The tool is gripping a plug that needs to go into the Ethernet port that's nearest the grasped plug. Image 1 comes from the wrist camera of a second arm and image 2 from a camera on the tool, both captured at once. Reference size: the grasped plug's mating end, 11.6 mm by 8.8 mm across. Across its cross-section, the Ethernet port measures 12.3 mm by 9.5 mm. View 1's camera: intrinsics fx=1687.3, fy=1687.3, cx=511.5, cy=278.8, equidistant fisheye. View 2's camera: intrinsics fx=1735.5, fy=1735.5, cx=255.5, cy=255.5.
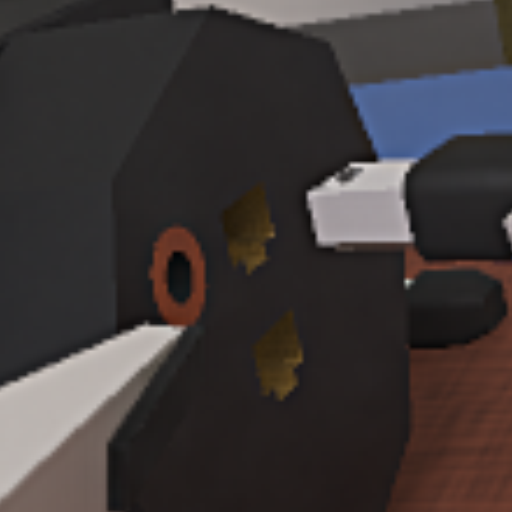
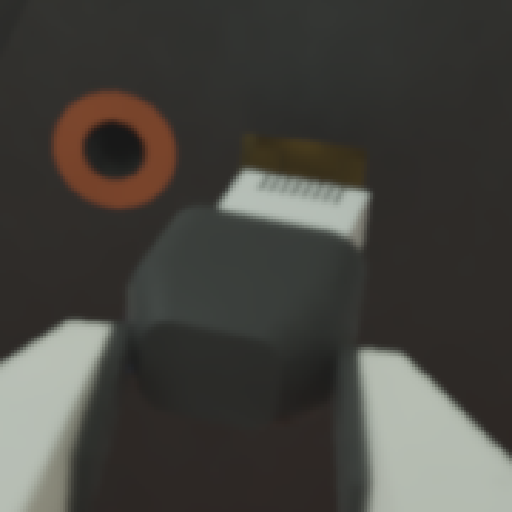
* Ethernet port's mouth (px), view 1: [247, 223]
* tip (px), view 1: [334, 202]
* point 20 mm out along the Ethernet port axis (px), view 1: [388, 213]
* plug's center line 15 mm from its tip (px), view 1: [438, 198]
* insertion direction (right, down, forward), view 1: [-0.94, 0.05, 0.34]
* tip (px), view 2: [302, 213]
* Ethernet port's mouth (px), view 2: [301, 175]
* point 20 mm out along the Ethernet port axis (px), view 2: [279, 262]
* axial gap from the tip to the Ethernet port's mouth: 12.3 mm
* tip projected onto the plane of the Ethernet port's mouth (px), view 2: [315, 163]
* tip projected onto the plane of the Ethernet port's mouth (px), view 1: [249, 209]
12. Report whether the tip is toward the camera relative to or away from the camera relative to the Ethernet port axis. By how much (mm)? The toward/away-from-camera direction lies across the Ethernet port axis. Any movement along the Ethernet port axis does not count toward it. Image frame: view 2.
toward, 1.6 mm
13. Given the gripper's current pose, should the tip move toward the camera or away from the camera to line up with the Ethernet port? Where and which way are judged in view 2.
away
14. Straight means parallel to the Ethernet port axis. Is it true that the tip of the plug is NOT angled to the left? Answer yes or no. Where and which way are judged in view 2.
yes
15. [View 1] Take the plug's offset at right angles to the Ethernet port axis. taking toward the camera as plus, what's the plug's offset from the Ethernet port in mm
-0.7 mm
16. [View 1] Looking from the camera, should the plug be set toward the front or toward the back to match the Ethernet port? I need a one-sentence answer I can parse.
It should be set toward the front.
